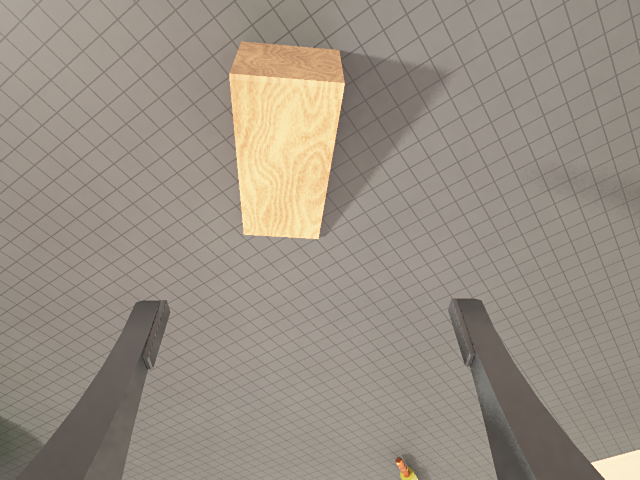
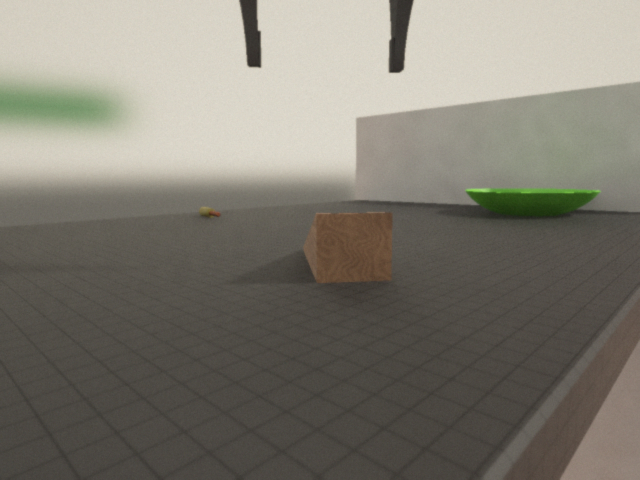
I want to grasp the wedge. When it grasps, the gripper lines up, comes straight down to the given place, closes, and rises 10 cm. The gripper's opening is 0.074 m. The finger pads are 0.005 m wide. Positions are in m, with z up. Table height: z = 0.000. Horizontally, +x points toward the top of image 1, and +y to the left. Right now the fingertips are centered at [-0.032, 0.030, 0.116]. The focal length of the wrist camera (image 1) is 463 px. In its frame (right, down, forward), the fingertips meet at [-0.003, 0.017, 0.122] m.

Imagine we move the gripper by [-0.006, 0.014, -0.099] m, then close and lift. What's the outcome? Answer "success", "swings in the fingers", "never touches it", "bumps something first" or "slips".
success
